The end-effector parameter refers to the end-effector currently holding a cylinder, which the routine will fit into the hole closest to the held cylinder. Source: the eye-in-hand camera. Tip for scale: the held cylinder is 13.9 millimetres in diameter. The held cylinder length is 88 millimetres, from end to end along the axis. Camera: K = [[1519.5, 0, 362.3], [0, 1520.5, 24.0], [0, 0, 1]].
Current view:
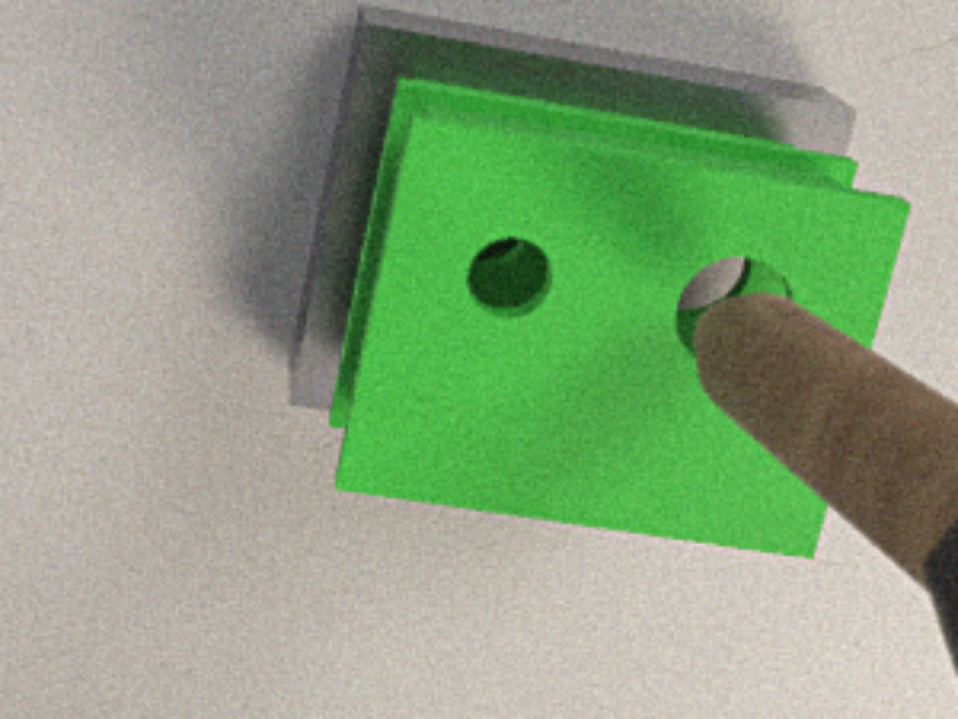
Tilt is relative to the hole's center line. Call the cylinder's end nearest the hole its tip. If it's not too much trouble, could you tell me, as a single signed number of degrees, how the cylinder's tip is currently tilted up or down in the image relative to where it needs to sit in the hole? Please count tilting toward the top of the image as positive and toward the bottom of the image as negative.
-7°
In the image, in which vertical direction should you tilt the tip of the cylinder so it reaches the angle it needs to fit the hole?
Up
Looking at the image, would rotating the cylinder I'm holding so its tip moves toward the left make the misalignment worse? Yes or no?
Yes
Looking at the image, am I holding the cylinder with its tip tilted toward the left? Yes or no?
Yes
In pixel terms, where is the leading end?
(727, 333)
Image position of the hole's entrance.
(735, 314)
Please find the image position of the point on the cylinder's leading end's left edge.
(694, 335)
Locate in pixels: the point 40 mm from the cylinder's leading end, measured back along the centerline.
(910, 469)
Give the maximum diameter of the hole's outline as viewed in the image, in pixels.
122 px
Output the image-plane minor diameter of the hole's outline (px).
111 px
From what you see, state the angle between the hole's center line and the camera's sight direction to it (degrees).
29 deg
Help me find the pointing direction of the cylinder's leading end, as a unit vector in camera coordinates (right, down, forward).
[-0.16, -0.09, 0.98]
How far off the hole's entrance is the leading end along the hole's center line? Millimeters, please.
7 mm
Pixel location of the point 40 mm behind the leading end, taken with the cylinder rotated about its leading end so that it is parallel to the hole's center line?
(867, 522)
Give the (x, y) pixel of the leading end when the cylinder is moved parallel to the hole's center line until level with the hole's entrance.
(709, 308)
